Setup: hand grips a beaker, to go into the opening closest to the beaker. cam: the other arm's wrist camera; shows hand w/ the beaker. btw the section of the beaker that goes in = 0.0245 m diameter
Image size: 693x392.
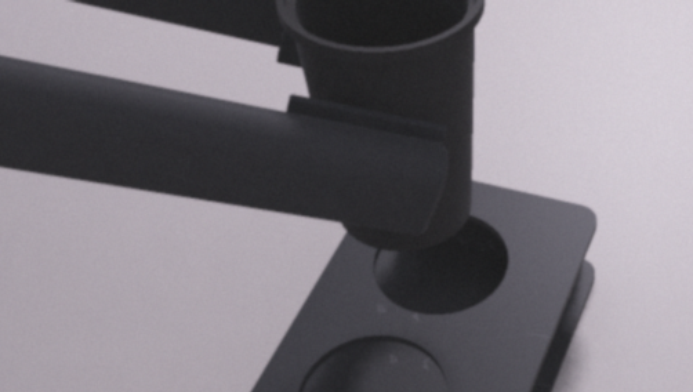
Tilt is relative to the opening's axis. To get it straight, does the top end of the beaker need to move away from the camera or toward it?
Toward
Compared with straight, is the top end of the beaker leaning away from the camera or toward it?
Away
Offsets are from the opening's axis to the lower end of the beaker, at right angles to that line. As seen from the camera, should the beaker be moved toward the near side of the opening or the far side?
far
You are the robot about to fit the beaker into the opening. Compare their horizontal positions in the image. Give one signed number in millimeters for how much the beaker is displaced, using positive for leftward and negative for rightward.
+5.0 mm
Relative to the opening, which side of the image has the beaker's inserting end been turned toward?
Left
